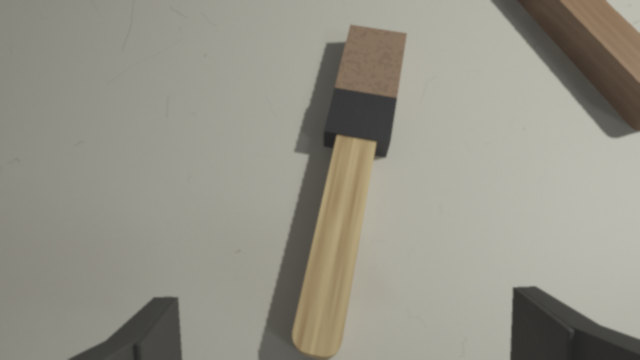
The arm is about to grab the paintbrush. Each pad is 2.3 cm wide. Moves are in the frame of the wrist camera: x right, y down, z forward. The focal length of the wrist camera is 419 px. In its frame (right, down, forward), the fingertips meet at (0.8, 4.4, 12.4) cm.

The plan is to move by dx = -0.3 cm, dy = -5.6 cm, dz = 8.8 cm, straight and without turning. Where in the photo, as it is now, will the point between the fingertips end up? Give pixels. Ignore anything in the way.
(330, 156)

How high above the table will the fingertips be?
-1.2 cm

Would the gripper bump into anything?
Yes

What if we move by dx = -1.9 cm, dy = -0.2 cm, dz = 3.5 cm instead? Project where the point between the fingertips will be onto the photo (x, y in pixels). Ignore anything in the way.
(291, 292)

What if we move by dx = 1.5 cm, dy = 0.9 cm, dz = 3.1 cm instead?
(382, 322)

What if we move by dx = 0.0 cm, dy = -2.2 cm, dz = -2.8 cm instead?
(355, 278)
